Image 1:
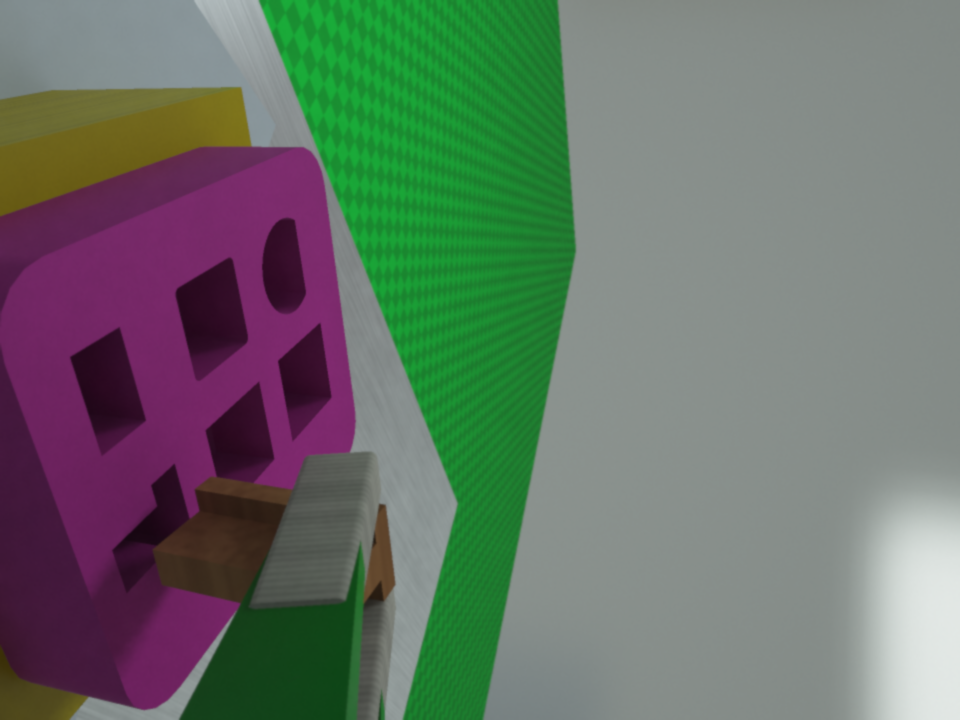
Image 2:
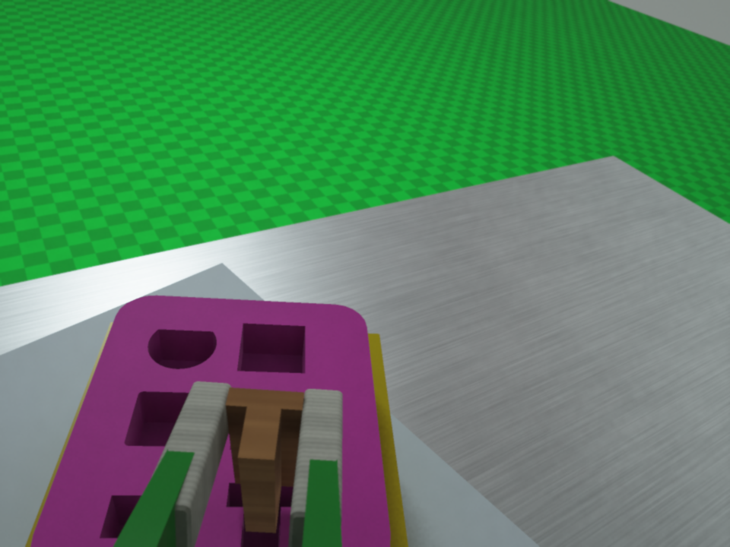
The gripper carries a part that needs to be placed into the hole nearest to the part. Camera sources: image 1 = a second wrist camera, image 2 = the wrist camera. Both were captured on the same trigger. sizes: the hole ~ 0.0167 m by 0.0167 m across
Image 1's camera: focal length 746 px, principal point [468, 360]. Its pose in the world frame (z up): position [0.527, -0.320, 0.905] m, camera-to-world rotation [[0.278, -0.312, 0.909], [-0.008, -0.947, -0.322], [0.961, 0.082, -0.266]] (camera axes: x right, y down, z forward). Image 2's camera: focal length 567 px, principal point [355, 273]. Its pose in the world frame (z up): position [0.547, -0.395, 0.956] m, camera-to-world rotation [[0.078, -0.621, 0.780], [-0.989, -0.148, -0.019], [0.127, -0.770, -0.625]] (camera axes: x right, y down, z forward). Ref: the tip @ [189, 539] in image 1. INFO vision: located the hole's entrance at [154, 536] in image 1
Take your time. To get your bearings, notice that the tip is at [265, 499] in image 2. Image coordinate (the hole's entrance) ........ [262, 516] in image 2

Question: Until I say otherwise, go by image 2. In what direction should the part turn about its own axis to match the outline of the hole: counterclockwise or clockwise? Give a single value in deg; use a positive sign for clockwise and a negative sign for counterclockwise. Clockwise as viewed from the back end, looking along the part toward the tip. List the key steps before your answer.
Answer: Across its tip, its midline runs from [232, 497] to [297, 500]
Matched to the hole, that would run from [232, 499] to [297, 498]
So it's rolled about 4° clockwise
Final answer: -4
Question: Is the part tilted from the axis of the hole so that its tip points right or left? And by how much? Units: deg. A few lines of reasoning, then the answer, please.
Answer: Tip at [265, 499]
30 mm back along its center line: [262, 428]
If it were straight, that would be at [269, 418]
The difference has a component of 6.9 px left
At about 5.29 px/mm, that's 6.9 / 5.29 = 1.3 mm
Its back end leans asin(1.3 / 30) = 2° that way, so its tip points right
Final answer: right, 2°
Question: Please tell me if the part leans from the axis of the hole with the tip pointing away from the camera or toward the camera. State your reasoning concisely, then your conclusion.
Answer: If it were straight, the part would be seen about 29° from end-on
It's seen about 25° from end-on
Its back end leans 29 - 25 = 4° toward the camera, so its tip points away from the camera
Final answer: away
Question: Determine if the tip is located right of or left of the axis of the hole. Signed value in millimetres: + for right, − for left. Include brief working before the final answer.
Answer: Tip at [265, 499], hole at [262, 516]
Gap along the axis ≈ 5.7 mm
Pushed straight in, it lands at [264, 511]
Its miss has a component of 2.3 px right
Scale that way ≈ 4.37 px/mm
Offset = 2.3 / 4.37 = 0.5 mm
Final answer: 0.5
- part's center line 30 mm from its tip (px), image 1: [356, 572]
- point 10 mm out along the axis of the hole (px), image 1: [209, 545]
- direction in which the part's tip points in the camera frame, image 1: [-0.93, -0.08, 0.35]
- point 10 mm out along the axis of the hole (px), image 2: [263, 493]
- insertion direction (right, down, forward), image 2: [-0.13, 0.77, 0.63]
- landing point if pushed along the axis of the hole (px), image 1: [159, 534]
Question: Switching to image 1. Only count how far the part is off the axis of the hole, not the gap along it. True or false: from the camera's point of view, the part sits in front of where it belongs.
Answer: False
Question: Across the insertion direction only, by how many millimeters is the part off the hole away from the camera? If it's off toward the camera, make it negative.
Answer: +1.1 mm
